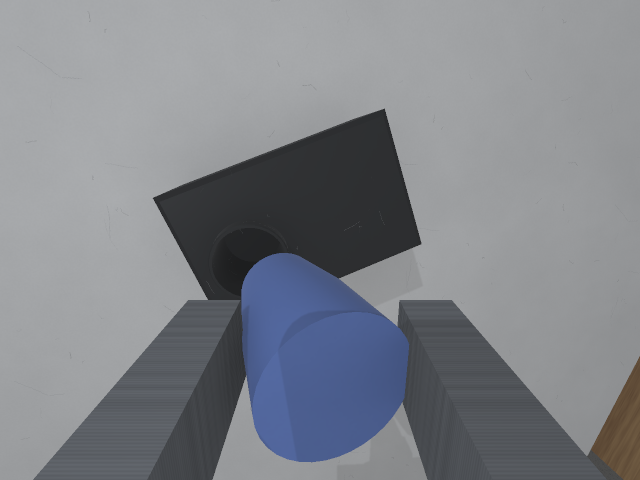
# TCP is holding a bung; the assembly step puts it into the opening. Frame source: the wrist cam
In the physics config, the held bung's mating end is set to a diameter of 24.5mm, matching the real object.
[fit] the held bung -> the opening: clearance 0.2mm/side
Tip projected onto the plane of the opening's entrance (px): (276, 254)
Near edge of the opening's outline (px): (249, 227)
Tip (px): (280, 289)
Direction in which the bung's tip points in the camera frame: [-0.35, -0.27, 0.90]
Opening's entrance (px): (250, 263)
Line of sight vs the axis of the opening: 20°
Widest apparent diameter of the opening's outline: 75 px
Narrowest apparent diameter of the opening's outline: 69 px
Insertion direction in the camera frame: [-0.17, -0.27, 0.95]
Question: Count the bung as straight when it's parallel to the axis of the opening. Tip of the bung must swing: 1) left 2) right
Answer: 2
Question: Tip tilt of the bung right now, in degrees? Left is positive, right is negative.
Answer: +11°
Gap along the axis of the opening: 29.1 mm
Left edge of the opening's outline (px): (211, 264)
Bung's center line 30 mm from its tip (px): (322, 361)
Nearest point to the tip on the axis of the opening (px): (245, 302)
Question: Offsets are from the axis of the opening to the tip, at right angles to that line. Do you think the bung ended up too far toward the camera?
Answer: Yes
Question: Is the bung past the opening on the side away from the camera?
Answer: No
